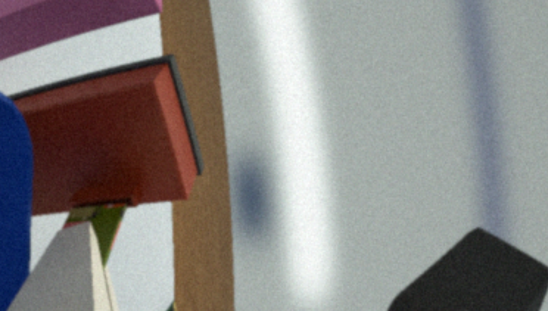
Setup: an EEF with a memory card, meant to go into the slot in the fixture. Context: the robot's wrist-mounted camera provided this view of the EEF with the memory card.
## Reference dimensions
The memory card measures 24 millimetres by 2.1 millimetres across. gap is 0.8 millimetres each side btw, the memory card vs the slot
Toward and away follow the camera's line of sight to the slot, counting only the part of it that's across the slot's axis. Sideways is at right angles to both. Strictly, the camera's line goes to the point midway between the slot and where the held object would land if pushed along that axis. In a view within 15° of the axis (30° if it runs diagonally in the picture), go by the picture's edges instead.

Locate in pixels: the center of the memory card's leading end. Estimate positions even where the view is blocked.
[98, 208]
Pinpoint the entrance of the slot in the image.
[101, 204]
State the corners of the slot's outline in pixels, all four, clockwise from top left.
[72, 204], [130, 197], [132, 205], [75, 211]
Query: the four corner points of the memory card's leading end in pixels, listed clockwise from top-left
[71, 208], [125, 203], [127, 207], [73, 212]
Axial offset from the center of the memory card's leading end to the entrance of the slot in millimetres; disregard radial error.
3.0 mm
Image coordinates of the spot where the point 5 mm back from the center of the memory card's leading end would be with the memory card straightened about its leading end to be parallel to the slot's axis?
[94, 215]
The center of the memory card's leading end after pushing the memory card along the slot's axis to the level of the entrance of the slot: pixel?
[100, 203]
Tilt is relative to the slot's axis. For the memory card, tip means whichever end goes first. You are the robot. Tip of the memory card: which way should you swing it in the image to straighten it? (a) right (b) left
a
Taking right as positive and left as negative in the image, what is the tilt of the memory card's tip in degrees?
-6°
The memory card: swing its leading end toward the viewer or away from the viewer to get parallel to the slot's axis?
away
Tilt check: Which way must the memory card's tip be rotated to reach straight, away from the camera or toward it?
The tip must be rotated 8° away from the camera.
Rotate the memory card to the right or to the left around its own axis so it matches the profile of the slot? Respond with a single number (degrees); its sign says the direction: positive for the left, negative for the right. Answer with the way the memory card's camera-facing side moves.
0
